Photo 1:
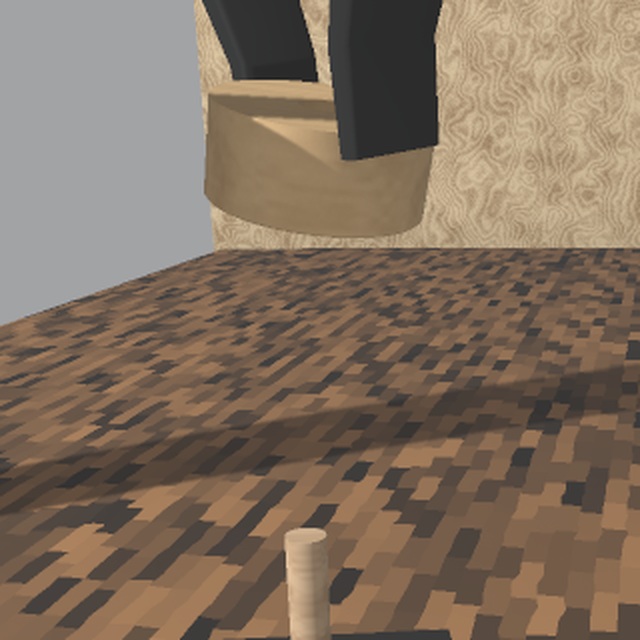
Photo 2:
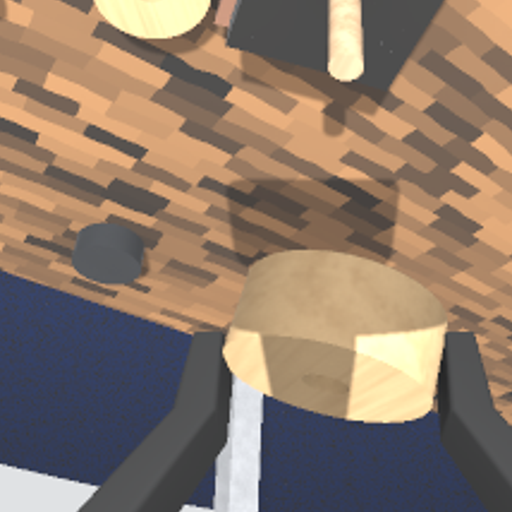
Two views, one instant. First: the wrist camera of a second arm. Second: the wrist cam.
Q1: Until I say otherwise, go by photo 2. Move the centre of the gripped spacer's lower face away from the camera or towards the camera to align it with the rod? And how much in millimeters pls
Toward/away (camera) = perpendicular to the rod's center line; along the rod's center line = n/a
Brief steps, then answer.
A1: Photo 2: leading end at x=346, y=305, rod at x=345, y=67
Photo 1: leading end at x=314, y=202, rod at x=305, y=535
Let g be the gap along the axis, d the offset away from photo 2's camera, and s the offset to the right in photo 2
s ≈ -0.5 mm
In photo 2 it looks 44.0 mm out along the axis: 0.64 g + 0.77 d = 44.0
In photo 1 it looks 59.1 mm out along the axis: 0.93 g + 0.14 d + 0.34 s = 59.1
Solving: g = 63.0 mm, d = 4.8 mm
So: 4.8 mm towards
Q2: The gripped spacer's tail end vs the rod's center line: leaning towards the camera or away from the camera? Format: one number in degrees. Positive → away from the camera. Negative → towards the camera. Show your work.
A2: Leading end at x=346, y=305
10 mm back along its center line: x=333, y=353
If it were straight, that would be at x=346, y=352
The difference has a component of 1.5 px away from the camera
At about 2.39 px/mm, that's 1.5 / 2.39 = 0.6 mm
Its tail end leans asin(0.6 / 10) = 3° that way, so its leading end points towards the camera
So: 3
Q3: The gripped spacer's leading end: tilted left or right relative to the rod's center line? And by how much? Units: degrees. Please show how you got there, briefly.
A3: Leading end at x=346, y=305
10 mm back along its center line: x=333, y=353
If it were straight, that would be at x=346, y=352
The difference has a component of 12.6 px left
At about 5.45 px/mm, that's 12.6 / 5.45 = 2.3 mm
Its tail end leans asin(2.3 / 10) = 13° that way, so its leading end points right
So: 13 degrees right
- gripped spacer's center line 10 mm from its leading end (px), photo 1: x=320, y=144
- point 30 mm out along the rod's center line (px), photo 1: x=297, y=388
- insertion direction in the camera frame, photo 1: [0.03, 0.91, 0.41]
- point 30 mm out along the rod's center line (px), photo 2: x=347, y=157
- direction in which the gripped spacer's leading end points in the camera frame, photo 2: [0.23, -0.90, 0.38]
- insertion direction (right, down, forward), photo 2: [0.00, -0.89, 0.45]
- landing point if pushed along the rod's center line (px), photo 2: x=344, y=82
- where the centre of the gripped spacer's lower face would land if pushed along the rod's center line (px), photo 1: x=328, y=531
